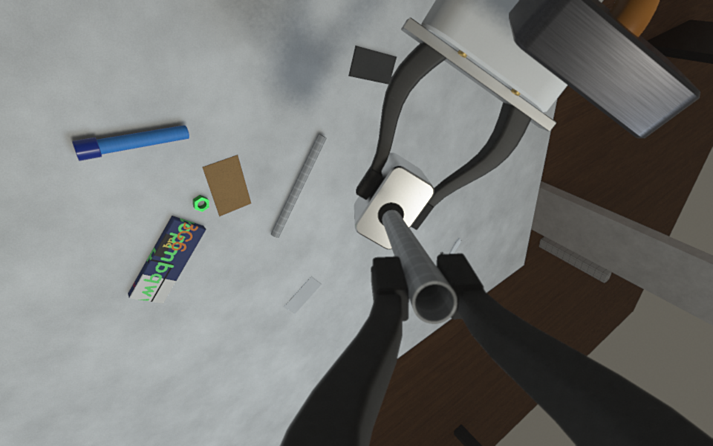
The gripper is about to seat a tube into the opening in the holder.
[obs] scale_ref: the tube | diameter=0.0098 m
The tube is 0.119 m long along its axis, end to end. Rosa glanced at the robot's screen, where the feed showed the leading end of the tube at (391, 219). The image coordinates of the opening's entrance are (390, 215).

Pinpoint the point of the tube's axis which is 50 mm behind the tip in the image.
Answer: (401, 239)
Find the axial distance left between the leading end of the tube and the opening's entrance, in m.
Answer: 0.022 m
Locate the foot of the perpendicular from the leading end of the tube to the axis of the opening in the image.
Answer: (395, 229)
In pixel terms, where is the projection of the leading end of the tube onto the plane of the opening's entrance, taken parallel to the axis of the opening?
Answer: (387, 205)
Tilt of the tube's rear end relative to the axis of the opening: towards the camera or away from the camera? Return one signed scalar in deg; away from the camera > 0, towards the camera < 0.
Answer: -12
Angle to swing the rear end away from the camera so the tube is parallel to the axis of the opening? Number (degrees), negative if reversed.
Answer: 12
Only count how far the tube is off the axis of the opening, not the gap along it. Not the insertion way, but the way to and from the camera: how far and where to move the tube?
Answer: 6 mm farther from the camera
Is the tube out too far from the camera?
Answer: No
